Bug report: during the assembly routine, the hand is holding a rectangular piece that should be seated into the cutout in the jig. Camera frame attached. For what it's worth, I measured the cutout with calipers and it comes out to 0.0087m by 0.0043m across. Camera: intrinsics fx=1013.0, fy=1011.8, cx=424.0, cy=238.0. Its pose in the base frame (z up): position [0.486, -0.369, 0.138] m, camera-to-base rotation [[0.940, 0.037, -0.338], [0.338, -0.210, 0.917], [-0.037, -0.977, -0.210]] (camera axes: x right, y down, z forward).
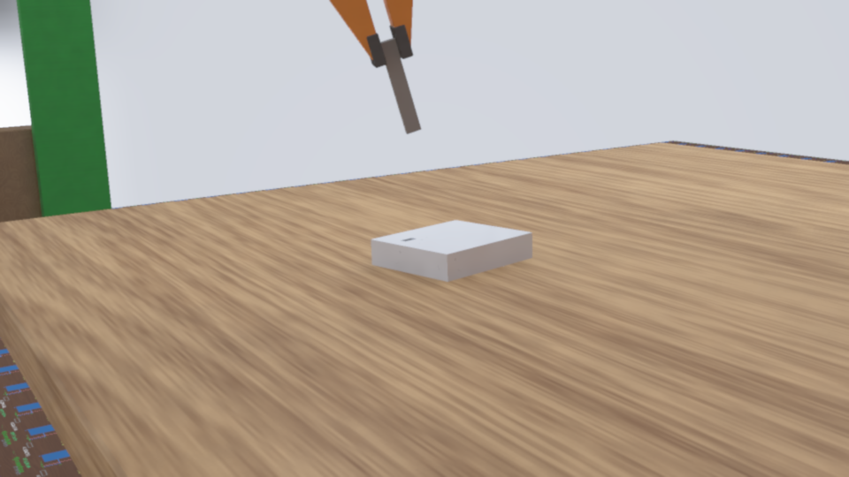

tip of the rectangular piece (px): [413, 131]
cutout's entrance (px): [408, 239]
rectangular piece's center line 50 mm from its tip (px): [388, 44]
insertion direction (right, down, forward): [0.04, 0.98, 0.21]
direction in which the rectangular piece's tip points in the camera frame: [0.27, 0.89, 0.37]
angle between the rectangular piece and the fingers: 0°
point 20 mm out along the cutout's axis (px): [407, 205]
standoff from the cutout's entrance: 63.0 mm
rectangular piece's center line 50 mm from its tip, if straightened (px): [410, 39]
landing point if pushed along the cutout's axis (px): [417, 241]
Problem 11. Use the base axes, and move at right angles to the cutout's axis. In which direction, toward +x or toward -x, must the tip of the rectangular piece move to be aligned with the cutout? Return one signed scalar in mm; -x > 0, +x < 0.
7.1
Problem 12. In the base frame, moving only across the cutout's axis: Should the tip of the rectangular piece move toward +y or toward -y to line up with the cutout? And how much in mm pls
+y, 3.9 mm
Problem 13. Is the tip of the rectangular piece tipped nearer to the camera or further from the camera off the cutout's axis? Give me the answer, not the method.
further
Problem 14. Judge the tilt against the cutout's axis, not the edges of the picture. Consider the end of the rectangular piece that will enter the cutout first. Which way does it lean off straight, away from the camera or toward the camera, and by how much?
Away from the camera, 10°
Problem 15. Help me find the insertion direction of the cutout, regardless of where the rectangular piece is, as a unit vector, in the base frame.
[0.00, 0.00, -1.00]
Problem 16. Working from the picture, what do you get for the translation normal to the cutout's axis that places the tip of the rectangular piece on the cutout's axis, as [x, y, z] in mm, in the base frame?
[-7.1, 3.9, 0.0]
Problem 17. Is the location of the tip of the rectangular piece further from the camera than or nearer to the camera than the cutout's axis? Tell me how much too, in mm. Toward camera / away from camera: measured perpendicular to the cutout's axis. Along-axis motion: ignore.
Can't tell exactly from this view: probably between 15.0 mm nearer and 4.0 mm nearer. I'd look again from closer, or from another side.
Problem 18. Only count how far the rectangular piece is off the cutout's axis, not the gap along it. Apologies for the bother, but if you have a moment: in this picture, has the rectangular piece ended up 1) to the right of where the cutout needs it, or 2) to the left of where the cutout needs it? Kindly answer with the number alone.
1
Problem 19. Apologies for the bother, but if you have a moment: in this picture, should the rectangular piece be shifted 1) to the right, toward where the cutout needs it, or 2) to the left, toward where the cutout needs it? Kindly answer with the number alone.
2
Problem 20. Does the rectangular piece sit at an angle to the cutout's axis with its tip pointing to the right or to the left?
right
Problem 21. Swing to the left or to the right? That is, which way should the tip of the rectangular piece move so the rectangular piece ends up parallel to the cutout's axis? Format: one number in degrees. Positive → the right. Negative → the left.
-14
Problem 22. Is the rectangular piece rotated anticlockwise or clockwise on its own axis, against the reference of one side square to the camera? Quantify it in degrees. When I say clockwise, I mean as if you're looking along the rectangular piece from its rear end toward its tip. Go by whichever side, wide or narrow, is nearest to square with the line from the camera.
Unclear from this view: probably between 3° anticlockwise and 35° anticlockwise. I'd look again from closer, or from another side.
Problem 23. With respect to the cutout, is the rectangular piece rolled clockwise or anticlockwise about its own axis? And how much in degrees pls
Can't tell exactly from this view: probably between 58° clockwise and 27° clockwise. I'd look again from closer, or from another side.
